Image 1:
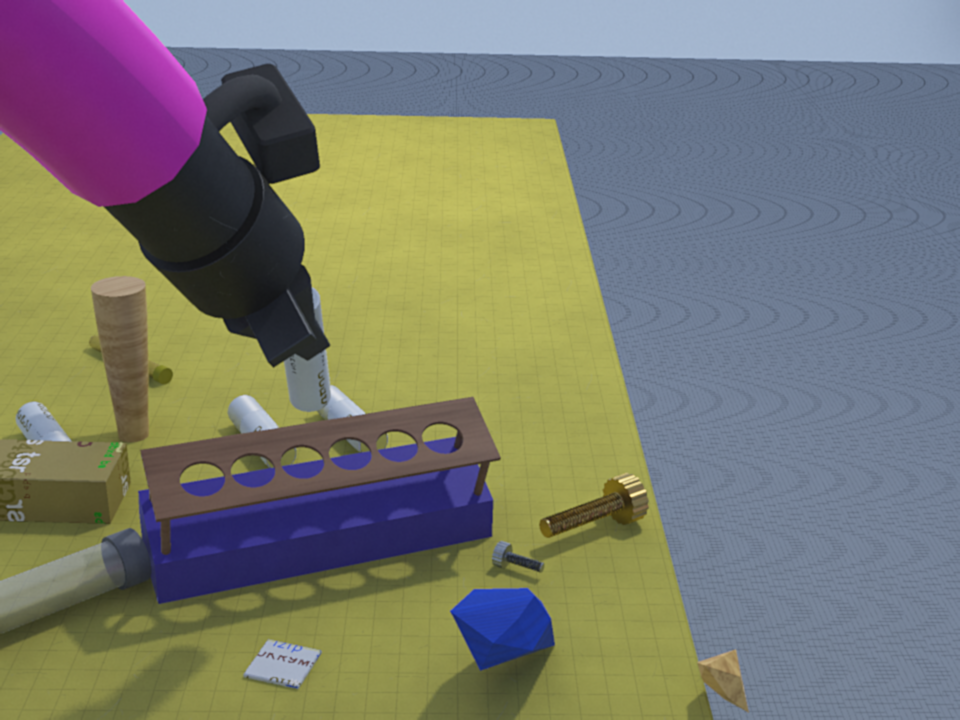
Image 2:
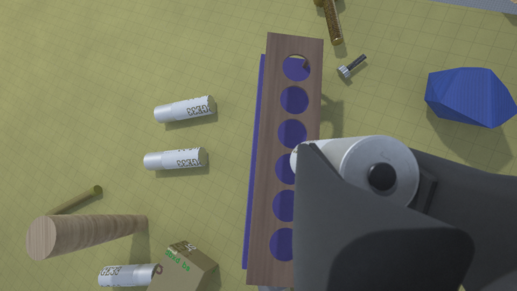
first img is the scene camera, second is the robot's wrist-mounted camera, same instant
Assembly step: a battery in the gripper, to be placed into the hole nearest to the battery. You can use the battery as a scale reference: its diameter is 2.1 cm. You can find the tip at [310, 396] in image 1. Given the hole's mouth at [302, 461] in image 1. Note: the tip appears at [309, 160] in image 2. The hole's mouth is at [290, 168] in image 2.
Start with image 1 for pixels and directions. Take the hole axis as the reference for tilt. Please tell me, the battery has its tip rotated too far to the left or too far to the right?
Too far to the right.
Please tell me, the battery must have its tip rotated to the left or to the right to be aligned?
To the left.
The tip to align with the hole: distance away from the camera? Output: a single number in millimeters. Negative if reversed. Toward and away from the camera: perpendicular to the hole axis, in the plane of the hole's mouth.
-1.1
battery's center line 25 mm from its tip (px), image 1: [305, 363]
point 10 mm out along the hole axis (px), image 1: [303, 449]
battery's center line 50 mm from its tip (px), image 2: [347, 169]
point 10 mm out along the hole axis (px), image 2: [293, 167]
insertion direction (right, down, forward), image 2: [-0.08, 0.16, 0.98]
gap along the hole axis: 51.4 mm
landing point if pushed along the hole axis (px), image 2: [289, 167]
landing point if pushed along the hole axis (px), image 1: [303, 459]
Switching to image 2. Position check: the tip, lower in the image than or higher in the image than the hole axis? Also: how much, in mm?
higher, 1.0 mm
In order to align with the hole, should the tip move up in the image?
no
